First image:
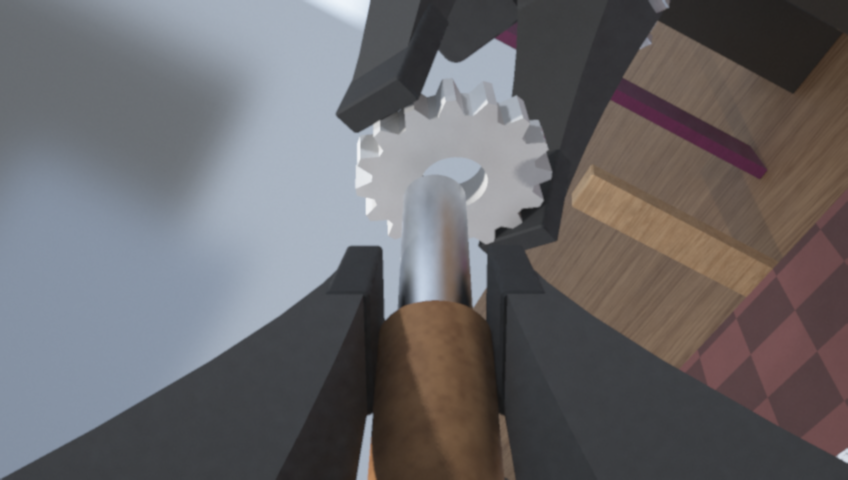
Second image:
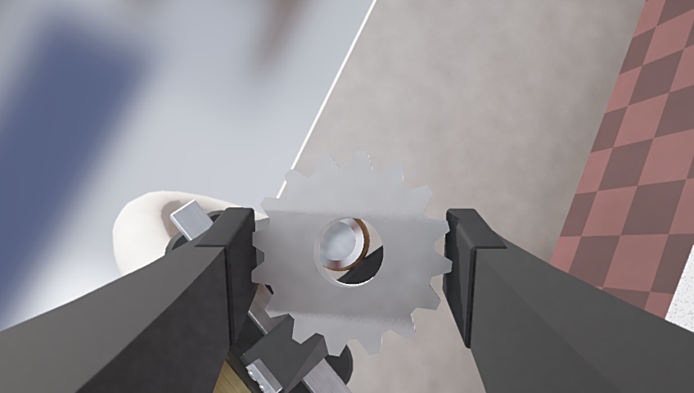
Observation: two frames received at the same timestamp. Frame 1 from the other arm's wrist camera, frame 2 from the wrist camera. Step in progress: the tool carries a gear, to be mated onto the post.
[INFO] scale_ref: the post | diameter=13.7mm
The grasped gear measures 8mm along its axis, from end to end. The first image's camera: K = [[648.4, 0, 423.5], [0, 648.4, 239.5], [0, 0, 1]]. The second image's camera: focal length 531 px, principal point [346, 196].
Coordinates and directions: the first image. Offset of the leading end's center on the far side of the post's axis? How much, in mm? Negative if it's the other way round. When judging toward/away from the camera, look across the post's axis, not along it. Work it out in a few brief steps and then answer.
Leading end at [453, 183], post at [434, 194]
Gap along the axis ≈ 5.8 mm
Pushed straight on, it lands at [454, 199]
Its miss has a component of 5.4 px away from the camera
Scale that way ≈ 3.58 px/mm
Offset = 5.4 / 3.58 = 1.5 mm
=> +1.5
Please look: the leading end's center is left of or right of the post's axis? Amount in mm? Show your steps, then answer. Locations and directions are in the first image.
Leading end at [453, 183], post at [434, 194]
Gap along the axis ≈ 5.8 mm
Pushed straight on, it lands at [454, 199]
Its miss has a component of 19.7 px right
Scale that way ≈ 4.51 px/mm
Offset = 19.7 / 4.51 = 4.4 mm
=> Right, 4.4 mm
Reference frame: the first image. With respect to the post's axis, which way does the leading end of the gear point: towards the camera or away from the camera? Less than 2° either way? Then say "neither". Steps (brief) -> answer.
Leading end at [453, 183]
10 mm back along its center line: [449, 156]
If it were straight, that would be at [452, 158]
The difference has a component of 2.9 px towards the camera
At about 3.47 px/mm, that's 2.9 / 3.47 = 0.8 mm
Its rear end leans asin(0.8 / 10) = 5° that way, so its leading end points away from the camera
=> Away
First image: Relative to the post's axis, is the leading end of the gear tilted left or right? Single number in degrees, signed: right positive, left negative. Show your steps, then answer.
Leading end at [453, 183]
10 mm back along its center line: [449, 156]
If it were straight, that would be at [452, 158]
The difference has a component of 2.8 px left
At about 4.16 px/mm, that's 2.8 / 4.16 = 0.7 mm
Its rear end leans asin(0.7 / 10) = 4° that way, so its leading end points right
=> +4
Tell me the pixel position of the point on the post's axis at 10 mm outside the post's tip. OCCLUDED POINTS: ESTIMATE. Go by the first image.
[434, 168]
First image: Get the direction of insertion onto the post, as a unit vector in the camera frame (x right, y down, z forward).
[-0.01, 0.66, -0.75]
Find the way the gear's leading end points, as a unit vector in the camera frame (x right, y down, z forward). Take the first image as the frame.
[0.06, 0.72, -0.69]
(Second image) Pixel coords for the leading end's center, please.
[352, 251]
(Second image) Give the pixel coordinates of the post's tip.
[336, 240]
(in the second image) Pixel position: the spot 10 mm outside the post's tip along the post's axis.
[334, 240]
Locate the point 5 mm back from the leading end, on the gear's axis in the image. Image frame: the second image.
[349, 251]
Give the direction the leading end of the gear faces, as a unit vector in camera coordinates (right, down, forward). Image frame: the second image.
[0.11, 0.08, 0.99]
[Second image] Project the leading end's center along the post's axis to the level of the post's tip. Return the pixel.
[352, 250]
